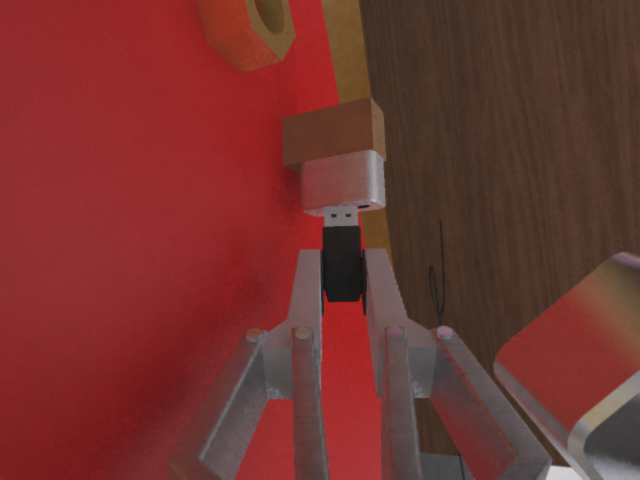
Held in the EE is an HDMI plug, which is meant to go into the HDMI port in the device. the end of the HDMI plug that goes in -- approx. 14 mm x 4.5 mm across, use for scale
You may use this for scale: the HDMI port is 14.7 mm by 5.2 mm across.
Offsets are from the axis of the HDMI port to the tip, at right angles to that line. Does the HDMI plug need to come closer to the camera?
No.

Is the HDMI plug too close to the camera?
Yes.

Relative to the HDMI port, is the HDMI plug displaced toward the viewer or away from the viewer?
Toward the viewer

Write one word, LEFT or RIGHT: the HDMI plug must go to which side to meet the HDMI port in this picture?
RIGHT
